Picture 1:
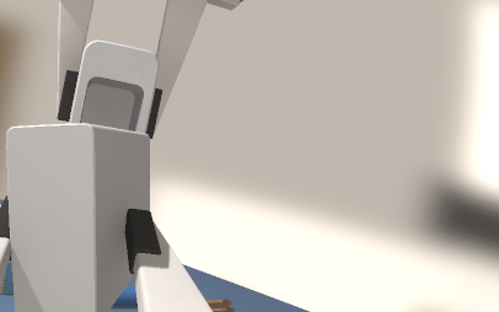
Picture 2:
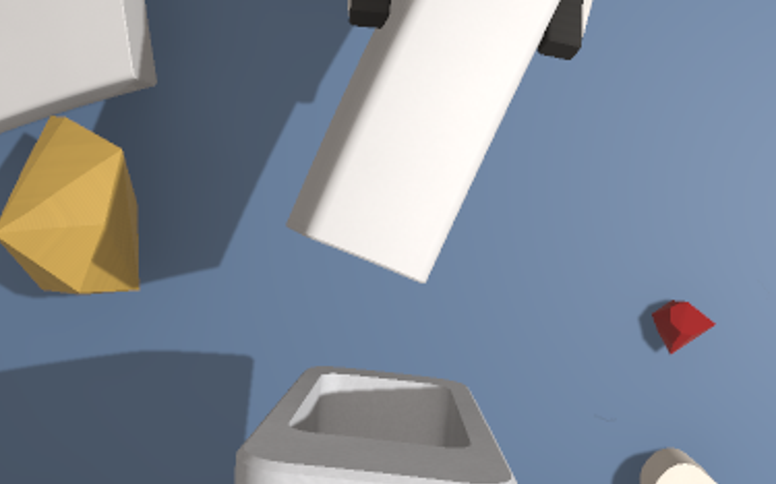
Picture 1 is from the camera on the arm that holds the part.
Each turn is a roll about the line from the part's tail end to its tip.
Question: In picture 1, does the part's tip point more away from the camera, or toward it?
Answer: Away

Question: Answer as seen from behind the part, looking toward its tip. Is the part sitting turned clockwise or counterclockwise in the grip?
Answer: Counterclockwise
